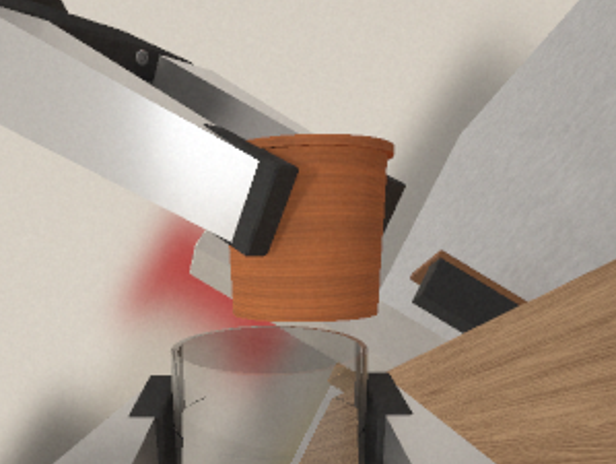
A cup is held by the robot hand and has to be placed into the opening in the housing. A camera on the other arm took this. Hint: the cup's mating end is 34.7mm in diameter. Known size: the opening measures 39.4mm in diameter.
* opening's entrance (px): x=268, y=346
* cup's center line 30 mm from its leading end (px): x=304, y=185
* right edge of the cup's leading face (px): x=376, y=312
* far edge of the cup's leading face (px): x=302, y=305
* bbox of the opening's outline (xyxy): [177, 327, 360, 373]
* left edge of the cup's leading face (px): x=233, y=313
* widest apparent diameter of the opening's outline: 183 px
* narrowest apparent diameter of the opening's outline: 46 px
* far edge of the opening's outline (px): x=271, y=327
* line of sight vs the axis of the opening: 76°
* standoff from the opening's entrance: 4 mm
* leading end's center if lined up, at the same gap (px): x=268, y=327
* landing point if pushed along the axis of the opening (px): x=304, y=329

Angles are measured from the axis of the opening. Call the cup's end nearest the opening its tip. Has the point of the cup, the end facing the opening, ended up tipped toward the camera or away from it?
Toward the camera

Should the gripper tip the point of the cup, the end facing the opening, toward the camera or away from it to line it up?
Away from it

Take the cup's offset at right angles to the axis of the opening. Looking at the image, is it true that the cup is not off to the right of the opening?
No

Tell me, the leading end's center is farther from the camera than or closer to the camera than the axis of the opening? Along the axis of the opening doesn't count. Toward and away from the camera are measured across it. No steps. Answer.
farther
